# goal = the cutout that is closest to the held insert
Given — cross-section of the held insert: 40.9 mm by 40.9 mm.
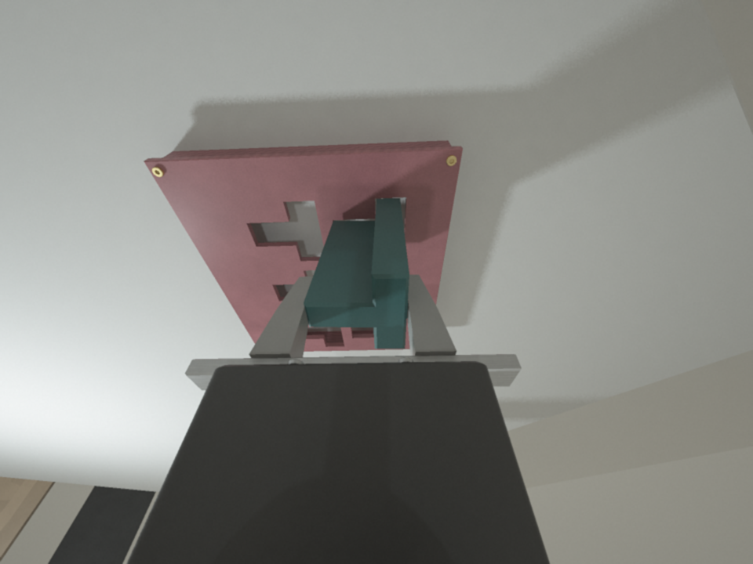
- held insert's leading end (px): [366, 229]
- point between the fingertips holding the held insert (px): [359, 278]
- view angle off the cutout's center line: 33 degrees
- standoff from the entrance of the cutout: 3.5 mm
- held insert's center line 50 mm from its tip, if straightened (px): [364, 284]
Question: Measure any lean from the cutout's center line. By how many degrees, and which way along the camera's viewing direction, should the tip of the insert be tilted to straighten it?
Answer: 7° toward the camera
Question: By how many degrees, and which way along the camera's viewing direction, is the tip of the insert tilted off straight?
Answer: 7° away from the camera
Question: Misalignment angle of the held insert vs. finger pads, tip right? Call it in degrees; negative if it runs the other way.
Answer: 1
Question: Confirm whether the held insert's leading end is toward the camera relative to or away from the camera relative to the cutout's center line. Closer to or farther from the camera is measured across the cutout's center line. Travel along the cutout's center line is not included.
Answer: toward
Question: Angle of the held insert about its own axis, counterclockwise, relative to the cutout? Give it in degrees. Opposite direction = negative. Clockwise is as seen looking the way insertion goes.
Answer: -1
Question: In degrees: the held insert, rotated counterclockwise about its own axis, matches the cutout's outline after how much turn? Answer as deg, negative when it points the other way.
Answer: 1
